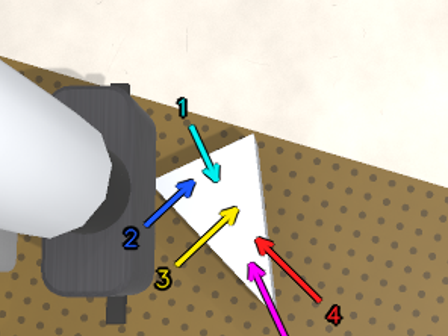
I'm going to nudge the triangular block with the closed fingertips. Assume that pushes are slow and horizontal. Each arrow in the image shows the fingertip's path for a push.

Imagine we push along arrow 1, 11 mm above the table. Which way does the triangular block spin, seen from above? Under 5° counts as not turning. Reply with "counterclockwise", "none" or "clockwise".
none
